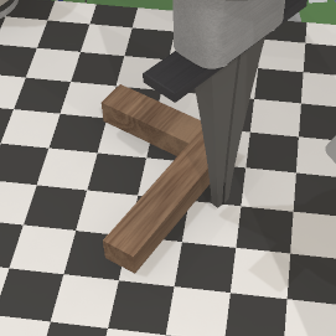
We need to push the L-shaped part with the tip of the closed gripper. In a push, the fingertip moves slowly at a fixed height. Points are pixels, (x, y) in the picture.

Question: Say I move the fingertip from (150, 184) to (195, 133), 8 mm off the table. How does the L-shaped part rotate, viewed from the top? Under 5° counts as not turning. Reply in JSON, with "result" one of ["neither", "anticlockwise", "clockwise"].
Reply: {"result": "neither"}
